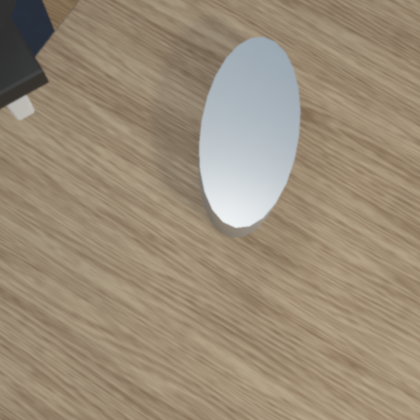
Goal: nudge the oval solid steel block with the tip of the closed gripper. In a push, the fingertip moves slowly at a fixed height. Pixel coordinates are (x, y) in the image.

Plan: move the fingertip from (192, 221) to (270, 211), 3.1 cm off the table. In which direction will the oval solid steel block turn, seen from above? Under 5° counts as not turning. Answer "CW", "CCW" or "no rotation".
CCW

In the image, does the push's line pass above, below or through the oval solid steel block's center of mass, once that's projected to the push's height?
Below it
